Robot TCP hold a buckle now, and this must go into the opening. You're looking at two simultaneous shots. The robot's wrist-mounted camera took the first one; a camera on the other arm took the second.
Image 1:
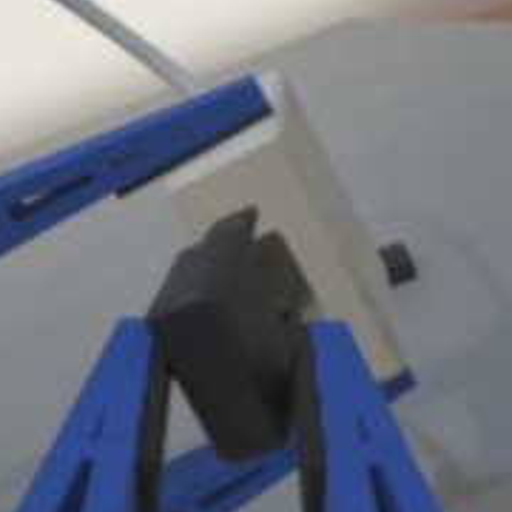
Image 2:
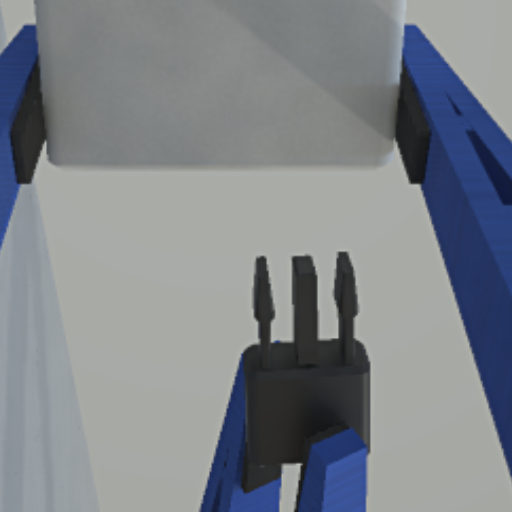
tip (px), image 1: (258, 261)
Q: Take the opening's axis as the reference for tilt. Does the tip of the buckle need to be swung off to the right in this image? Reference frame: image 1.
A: No.
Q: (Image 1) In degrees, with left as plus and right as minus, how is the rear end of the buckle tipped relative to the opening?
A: +6°
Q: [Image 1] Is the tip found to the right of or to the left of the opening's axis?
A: left
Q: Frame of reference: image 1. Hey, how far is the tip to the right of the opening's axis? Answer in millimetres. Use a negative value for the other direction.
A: -4.0
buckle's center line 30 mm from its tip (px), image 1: (226, 355)
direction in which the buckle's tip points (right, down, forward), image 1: [0.14, -0.42, 0.90]
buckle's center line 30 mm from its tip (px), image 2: (306, 414)
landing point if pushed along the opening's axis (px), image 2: (309, 131)
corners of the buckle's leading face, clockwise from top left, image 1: (213, 221), (254, 203), (302, 301), (262, 316)
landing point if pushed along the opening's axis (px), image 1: (262, 205)
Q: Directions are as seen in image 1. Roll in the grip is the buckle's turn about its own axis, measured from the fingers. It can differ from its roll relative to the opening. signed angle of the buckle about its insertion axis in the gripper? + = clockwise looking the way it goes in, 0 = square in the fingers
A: -27°
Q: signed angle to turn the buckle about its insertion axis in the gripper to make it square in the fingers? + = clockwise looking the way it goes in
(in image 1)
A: +27°
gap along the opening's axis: 24.9 mm
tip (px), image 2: (304, 264)
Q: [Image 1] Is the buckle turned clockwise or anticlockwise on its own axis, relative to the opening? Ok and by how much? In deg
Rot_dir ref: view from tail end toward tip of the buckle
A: clockwise, 2 degrees
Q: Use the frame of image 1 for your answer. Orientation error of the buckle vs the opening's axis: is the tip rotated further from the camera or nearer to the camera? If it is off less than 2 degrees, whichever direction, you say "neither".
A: neither
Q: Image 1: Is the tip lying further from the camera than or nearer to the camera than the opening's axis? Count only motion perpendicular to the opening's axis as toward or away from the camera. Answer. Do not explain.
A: nearer
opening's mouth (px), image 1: (284, 285)
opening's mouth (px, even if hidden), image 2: (221, 142)
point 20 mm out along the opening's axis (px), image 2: (221, 251)
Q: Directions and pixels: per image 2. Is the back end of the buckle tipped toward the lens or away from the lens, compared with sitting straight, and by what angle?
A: Toward the lens, 5°
